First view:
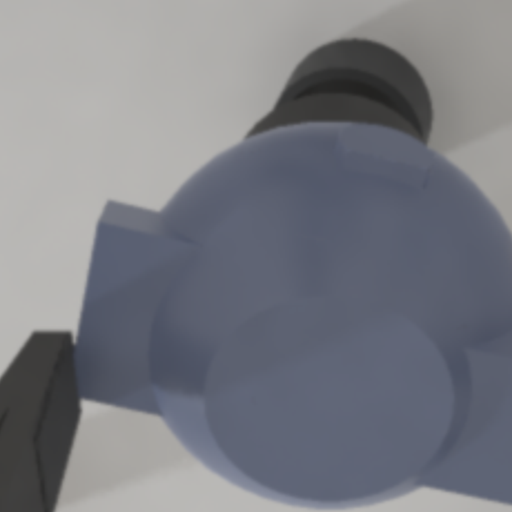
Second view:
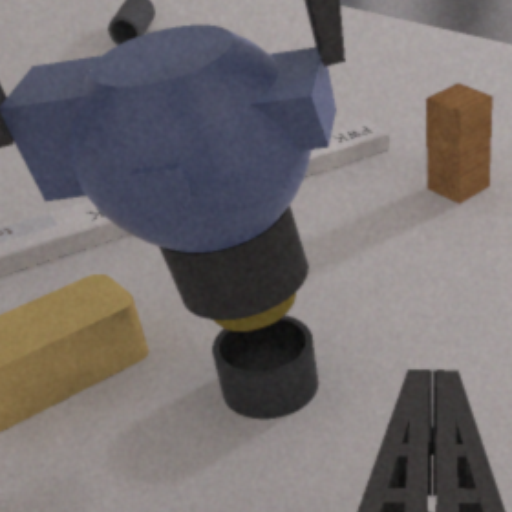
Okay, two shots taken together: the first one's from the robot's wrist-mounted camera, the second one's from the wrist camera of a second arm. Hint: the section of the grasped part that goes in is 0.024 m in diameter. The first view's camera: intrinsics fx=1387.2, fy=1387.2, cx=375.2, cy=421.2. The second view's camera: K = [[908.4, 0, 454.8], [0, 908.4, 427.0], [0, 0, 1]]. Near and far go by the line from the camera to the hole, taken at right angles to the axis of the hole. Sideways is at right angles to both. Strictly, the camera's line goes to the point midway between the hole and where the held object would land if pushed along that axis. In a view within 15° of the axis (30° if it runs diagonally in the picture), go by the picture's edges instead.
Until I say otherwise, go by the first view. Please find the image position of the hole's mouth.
(344, 145)
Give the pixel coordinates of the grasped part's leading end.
(334, 171)
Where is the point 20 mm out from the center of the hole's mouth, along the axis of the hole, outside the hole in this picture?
(326, 191)
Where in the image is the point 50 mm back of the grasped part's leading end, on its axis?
(330, 328)
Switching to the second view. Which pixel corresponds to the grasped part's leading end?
(254, 304)
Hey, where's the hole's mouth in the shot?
(262, 343)
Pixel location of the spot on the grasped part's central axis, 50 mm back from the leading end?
(190, 132)
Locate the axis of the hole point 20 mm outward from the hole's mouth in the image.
(252, 285)
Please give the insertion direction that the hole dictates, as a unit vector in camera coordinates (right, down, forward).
[0.00, 0.72, 0.70]
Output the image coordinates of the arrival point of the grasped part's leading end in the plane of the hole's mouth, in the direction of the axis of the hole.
(262, 346)
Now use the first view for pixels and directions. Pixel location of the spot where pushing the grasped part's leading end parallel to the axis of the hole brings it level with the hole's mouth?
(346, 140)
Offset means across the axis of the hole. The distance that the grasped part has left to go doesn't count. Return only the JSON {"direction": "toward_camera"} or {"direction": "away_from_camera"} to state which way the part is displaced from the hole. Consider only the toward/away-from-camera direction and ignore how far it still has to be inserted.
{"direction": "toward_camera"}
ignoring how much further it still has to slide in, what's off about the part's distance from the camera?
it's too close
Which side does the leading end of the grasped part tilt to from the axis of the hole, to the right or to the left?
left
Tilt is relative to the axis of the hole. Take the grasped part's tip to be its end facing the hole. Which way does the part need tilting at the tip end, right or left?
Right
